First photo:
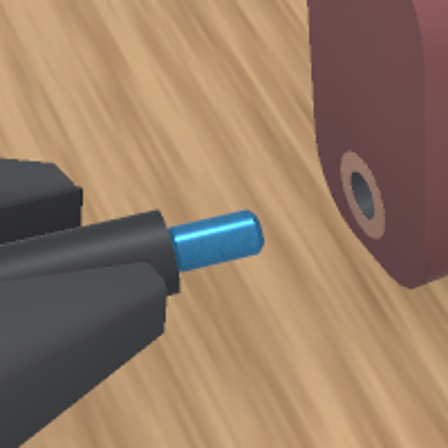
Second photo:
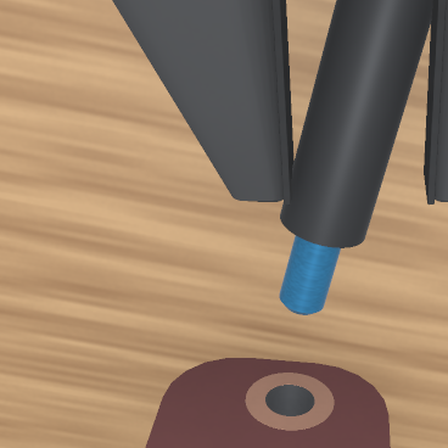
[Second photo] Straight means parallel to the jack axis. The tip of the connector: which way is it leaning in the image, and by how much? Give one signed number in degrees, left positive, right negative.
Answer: 10°
